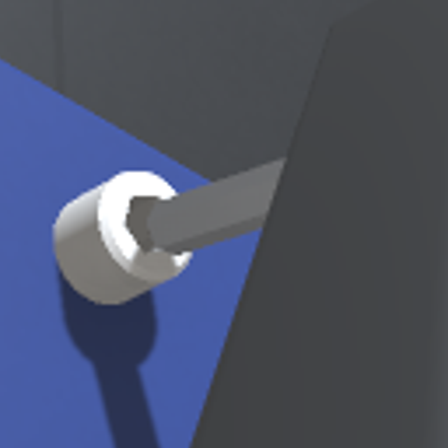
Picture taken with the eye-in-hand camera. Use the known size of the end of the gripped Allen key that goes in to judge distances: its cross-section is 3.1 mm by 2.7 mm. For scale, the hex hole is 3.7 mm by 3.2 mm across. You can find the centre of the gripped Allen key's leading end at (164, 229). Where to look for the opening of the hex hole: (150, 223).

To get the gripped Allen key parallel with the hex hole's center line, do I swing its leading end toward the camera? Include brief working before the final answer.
If it were straight, the gripped Allen key would be seen about 41° from end-on
It's seen about 47° from end-on
Its back end leans 47 - 41 = 6° away from the camera, so its leading end points toward the camera
So: No
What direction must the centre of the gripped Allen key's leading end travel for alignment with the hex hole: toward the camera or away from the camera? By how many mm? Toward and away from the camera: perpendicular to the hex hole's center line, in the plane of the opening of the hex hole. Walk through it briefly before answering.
Leading end at (164, 229), hex hole at (150, 223)
Gap along the axis ≈ 1.3 mm
Pushed straight in, it lands at (150, 236)
Its miss has a component of 6.5 px toward the camera
Scale that way ≈ 14.08 px/mm
Offset = 6.5 / 14.08 = 0.5 mm
So: 0.5 mm away
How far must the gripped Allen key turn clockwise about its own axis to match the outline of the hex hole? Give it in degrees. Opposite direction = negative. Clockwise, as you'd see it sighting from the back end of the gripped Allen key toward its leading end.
-14
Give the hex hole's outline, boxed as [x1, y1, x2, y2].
[124, 195, 176, 252]
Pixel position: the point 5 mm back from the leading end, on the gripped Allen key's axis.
(231, 207)
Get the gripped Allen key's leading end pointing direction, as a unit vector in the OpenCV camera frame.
[-0.75, 0.28, 0.60]
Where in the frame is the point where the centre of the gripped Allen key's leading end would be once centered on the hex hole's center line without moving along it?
(165, 216)
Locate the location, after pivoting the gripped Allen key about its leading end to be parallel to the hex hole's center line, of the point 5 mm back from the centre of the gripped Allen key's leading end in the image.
(220, 200)
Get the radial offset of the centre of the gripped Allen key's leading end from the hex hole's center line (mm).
0.8
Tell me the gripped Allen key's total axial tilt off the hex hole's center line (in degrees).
9
